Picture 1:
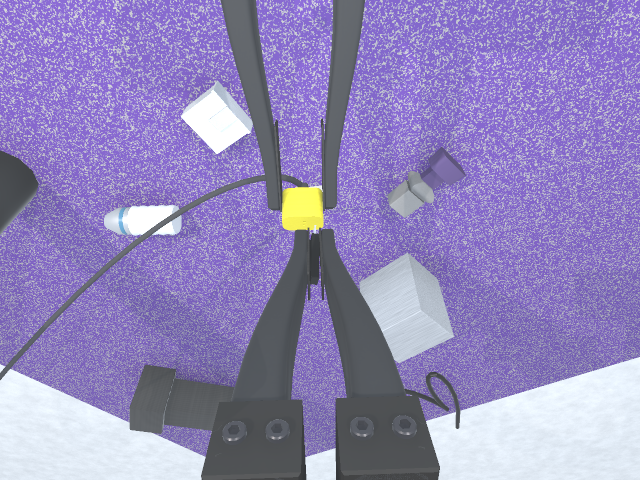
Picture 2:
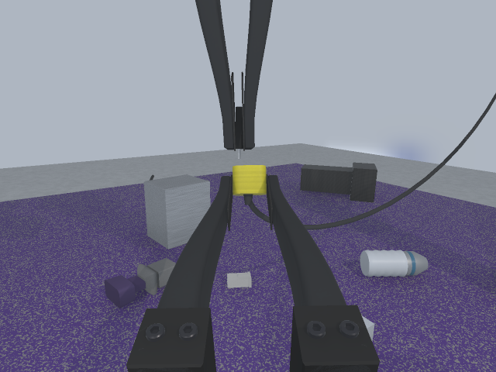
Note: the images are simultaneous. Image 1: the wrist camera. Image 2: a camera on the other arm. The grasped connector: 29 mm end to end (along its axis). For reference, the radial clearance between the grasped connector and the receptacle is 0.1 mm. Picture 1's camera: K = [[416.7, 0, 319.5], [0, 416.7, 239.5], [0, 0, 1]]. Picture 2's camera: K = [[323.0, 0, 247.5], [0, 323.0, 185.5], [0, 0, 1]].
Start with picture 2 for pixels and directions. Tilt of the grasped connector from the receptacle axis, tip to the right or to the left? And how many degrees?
Left, 2°
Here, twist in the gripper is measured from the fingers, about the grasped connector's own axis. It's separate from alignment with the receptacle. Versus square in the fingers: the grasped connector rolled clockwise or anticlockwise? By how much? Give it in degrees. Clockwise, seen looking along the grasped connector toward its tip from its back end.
Can't tell exactly from this view: probably between 67° clockwise and 0°. I'd look again from closer, or from another side.
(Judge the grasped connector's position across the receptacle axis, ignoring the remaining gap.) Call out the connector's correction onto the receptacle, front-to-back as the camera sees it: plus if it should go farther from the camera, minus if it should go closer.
+3.2 mm
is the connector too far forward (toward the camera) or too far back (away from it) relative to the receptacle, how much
too far forward, 3.2 mm
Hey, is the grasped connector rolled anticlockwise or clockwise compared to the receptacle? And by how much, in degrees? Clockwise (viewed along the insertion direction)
Unclear from this view: probably between 18° clockwise and 48° anticlockwise. A closer look or another angle would help.
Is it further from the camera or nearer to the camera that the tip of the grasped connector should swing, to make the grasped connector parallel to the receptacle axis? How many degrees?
Nearer, 11°
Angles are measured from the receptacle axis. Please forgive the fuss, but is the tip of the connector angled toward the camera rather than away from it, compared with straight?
No
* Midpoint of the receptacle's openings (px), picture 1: x=304, y=223
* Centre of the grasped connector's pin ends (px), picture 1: x=314, y=227
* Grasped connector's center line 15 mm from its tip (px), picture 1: x=314, y=253
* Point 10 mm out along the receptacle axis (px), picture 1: x=305, y=242
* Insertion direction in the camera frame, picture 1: [-0.03, -0.89, 0.46]
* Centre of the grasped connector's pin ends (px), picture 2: x=239, y=158
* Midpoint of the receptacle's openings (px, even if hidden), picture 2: x=247, y=167
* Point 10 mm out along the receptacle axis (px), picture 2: x=247, y=150
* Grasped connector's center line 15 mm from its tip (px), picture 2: x=239, y=132
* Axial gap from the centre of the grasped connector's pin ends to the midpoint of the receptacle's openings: 4.3 mm
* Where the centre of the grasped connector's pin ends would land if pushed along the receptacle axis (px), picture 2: x=239, y=166
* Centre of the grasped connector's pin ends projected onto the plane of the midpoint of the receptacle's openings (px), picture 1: x=314, y=219
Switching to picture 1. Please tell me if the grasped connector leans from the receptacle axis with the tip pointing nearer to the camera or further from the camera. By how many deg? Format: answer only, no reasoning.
Further, 11°
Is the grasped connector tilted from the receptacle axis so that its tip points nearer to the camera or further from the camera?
Further
